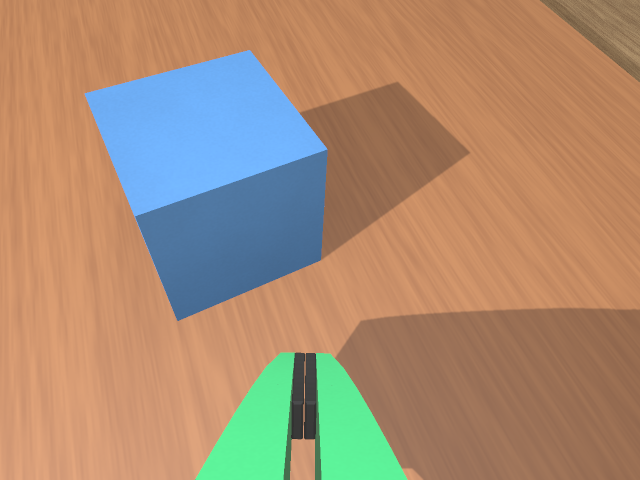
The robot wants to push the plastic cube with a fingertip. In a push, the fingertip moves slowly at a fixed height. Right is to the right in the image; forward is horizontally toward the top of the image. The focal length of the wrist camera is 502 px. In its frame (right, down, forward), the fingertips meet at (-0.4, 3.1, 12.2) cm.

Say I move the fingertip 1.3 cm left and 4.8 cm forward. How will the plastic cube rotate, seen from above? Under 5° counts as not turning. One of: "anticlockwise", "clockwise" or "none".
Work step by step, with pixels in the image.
The push goes from (304, 368) to (266, 215).
In the image, it goes mostly up.
The center of mass is at (213, 184). Projected to the push's height, it's at (217, 205).
The push's line passes right of the center of mass.
Pushing up, right of the center of mass, turns it counterclockwise.
Answer: anticlockwise

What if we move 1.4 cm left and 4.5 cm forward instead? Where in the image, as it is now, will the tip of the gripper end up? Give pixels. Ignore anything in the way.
(260, 224)
